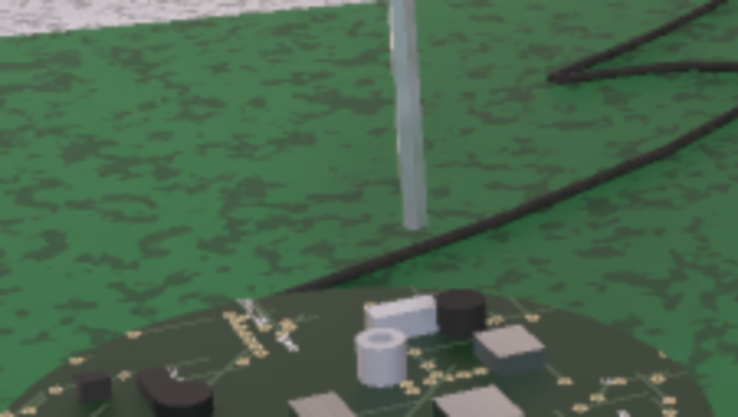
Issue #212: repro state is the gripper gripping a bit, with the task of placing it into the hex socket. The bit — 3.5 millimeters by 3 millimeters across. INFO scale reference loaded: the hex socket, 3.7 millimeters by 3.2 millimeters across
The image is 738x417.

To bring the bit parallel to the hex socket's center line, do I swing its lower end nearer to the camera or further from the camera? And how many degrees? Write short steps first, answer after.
If it were straight, the bit would be seen about 68° from end-on
It's seen about 69° from end-on
Its tail end leans 69 - 68 = 1° further from the camera, so its lower end points nearer to the camera
Final answer: further, 1 degree
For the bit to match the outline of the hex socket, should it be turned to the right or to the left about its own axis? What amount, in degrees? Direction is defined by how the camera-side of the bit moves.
Unclear from this view: probably between 38 degrees left and 19 degrees right. A closer look or another angle would help.
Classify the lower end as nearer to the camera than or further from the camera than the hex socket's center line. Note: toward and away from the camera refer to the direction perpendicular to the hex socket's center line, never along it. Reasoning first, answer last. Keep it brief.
Lower end at (415, 226), hex socket at (380, 338)
Gap along the axis ≈ 12.4 mm
Pushed straight in, it lands at (419, 316)
Its miss has a component of 20.4 px further from the camera
Scale that way ≈ 3.22 px/mm
Offset = 20.4 / 3.22 = 6.3 mm
Final answer: further
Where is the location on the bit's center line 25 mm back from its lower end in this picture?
(403, 39)
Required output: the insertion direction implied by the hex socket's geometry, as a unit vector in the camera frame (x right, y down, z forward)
[0.06, 0.97, 0.24]
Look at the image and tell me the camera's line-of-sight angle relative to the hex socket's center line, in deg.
66 degrees
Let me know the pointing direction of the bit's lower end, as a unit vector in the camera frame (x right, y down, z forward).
[0.07, 0.97, 0.23]
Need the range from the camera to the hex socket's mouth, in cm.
31.0 cm
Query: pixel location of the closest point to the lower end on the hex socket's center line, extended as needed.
(375, 247)
